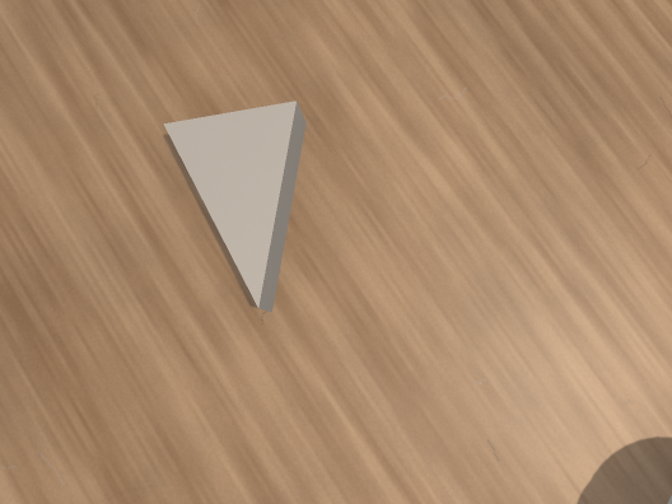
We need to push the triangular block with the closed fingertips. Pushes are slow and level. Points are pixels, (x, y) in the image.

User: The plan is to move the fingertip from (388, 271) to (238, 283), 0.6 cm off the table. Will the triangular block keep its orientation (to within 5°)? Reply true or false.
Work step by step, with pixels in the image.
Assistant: In the image, it goes mostly left.
The center of mass is at (247, 183).
The push's line passes below the center of mass.
Pushing left, below the center of mass, turns it clockwise.
Answer: false
